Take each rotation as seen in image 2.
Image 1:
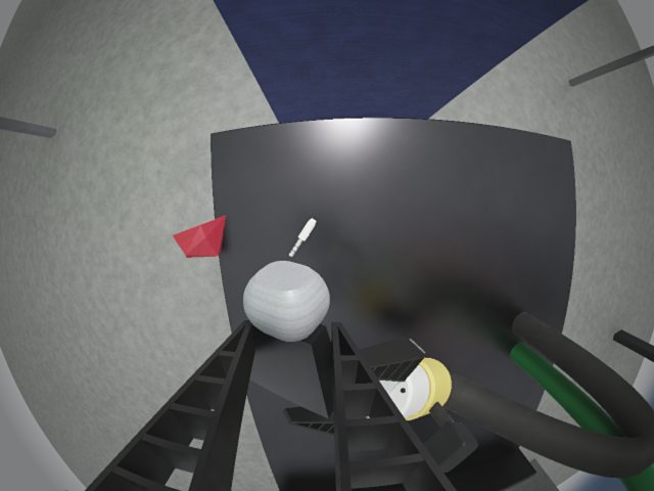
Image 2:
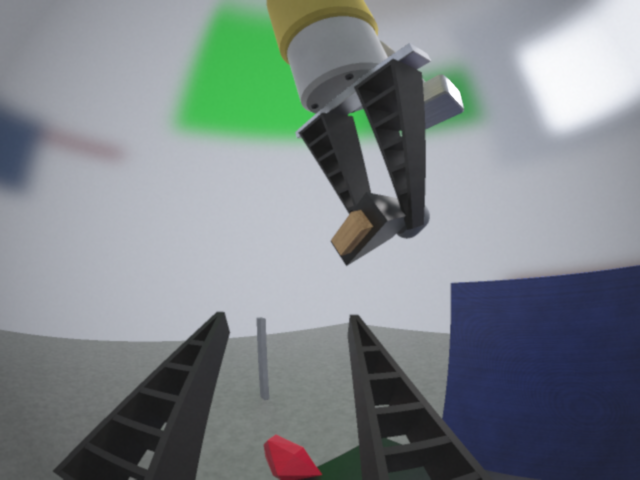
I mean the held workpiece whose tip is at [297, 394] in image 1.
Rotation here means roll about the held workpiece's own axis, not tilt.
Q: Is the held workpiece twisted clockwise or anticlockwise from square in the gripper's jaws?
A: Anticlockwise
